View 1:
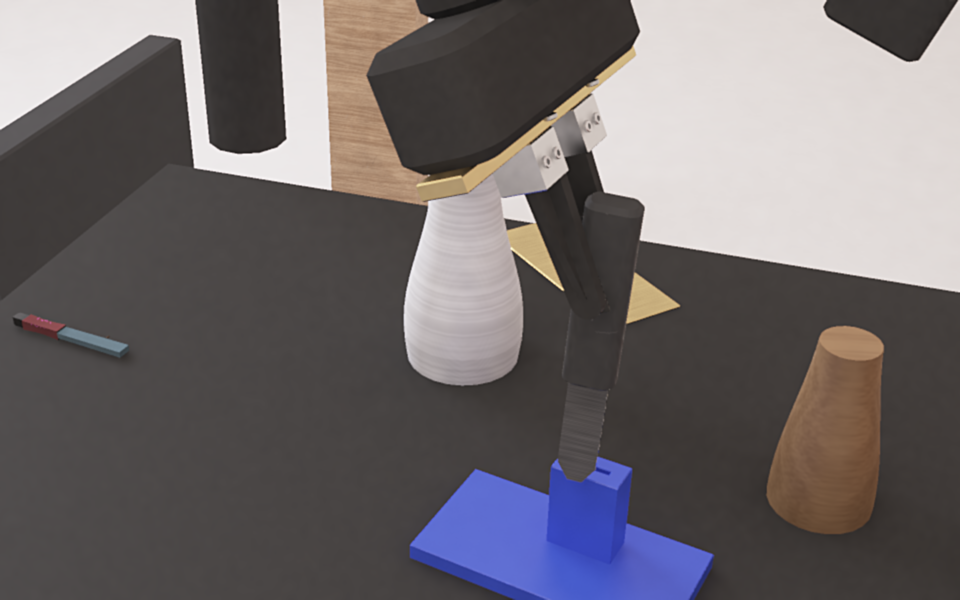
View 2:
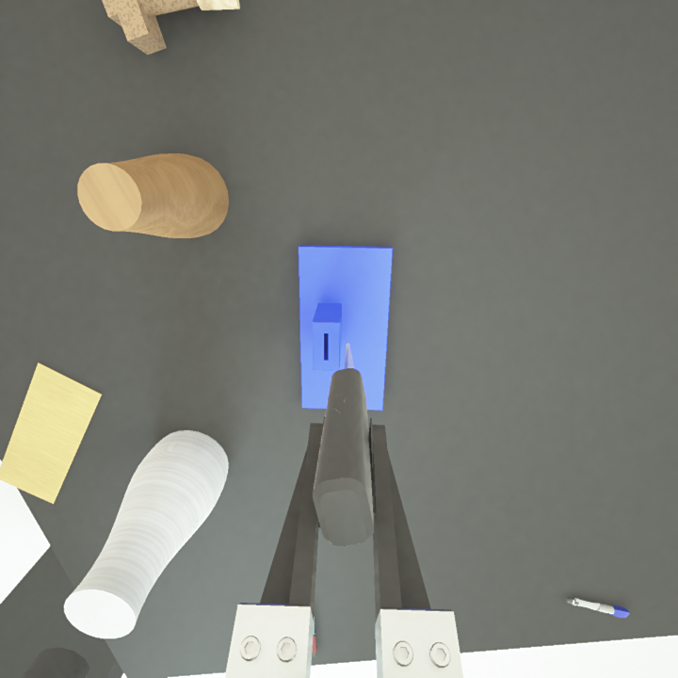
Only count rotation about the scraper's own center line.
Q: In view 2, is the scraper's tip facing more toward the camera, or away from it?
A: Away
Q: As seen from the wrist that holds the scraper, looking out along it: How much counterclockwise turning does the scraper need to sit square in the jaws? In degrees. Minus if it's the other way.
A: -12
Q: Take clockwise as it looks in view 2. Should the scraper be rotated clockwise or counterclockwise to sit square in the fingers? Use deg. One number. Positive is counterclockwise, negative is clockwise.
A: -12
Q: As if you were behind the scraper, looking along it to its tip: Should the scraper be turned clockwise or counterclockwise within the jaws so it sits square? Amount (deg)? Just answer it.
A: Clockwise, 12°
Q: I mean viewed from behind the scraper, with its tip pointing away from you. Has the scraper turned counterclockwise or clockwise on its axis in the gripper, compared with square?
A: Counterclockwise
